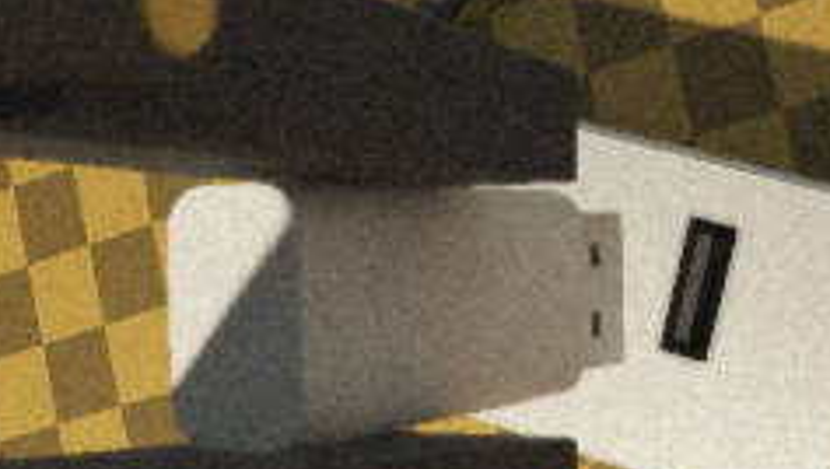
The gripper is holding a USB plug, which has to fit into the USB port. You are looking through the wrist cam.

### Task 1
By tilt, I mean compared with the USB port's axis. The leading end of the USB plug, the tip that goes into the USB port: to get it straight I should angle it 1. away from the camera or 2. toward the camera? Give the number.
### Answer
2
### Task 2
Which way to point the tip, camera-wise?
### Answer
Toward the camera.
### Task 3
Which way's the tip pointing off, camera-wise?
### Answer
Away from the camera.
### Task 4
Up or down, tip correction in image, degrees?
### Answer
Down 3°
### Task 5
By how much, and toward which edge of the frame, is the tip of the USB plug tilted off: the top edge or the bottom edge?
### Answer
3° toward the top edge
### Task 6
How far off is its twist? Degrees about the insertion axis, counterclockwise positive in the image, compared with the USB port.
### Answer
+15
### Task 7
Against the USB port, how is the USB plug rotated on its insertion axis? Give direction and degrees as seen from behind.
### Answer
Anticlockwise 15°
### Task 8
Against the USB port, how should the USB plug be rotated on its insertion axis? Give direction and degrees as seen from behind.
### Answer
Clockwise 15°
